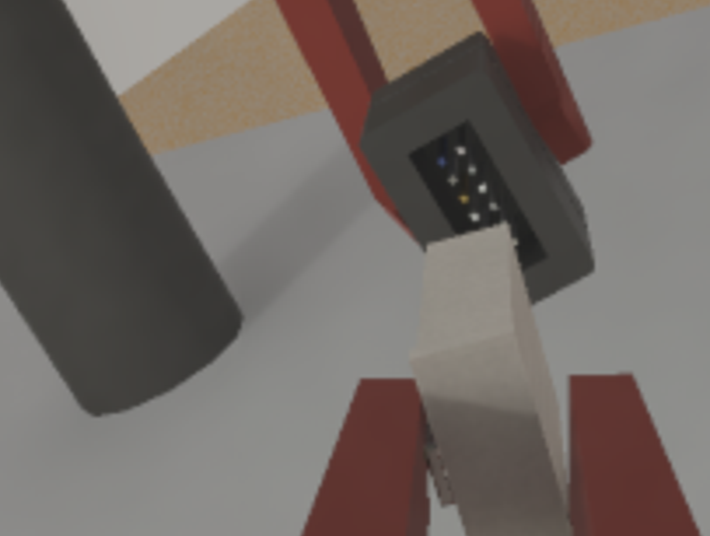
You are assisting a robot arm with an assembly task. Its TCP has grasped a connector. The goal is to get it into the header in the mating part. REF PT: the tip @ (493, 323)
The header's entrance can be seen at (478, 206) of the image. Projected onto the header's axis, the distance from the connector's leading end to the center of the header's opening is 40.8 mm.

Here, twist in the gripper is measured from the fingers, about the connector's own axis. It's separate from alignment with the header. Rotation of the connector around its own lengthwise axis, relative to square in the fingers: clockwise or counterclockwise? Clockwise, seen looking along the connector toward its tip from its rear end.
Counterclockwise
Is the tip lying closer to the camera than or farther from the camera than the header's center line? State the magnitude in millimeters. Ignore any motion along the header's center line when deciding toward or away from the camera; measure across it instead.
Closer, 0.9 mm
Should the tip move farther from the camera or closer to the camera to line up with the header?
Farther
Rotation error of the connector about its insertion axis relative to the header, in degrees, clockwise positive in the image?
+14
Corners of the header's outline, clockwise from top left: (407, 154), (468, 119), (548, 256), (488, 289)
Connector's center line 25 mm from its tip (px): (496, 436)
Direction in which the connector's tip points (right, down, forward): [-0.01, -0.42, 0.91]
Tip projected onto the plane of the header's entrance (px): (490, 198)
